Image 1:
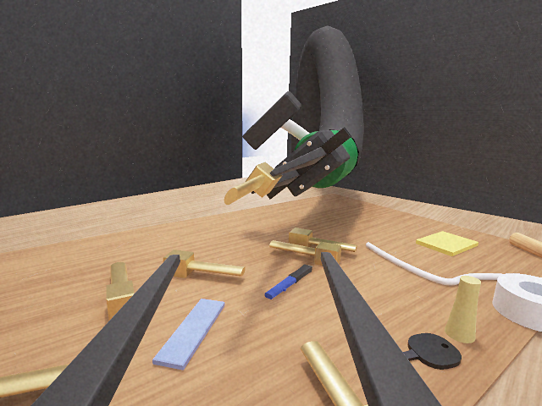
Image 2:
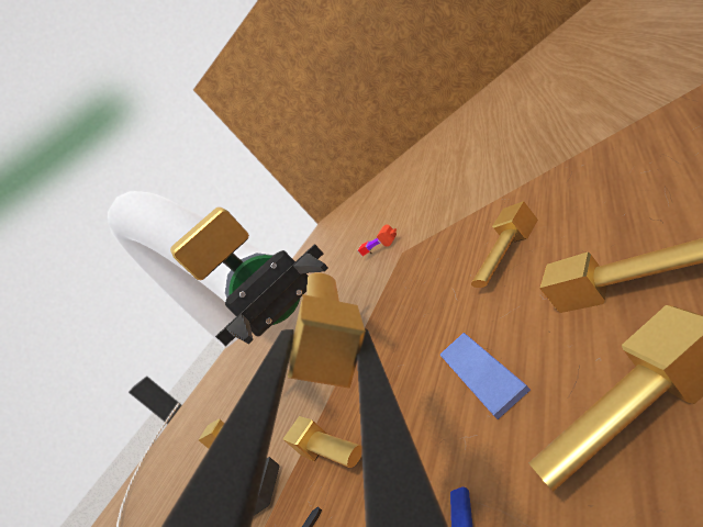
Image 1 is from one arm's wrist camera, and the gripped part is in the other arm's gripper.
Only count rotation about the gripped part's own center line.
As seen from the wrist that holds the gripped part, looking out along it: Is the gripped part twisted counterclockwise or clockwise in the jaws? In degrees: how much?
14° clockwise
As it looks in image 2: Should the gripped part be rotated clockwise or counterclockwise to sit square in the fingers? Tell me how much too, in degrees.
14° counterclockwise
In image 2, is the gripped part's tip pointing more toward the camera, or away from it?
away
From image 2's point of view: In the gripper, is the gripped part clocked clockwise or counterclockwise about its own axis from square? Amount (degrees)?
14° clockwise
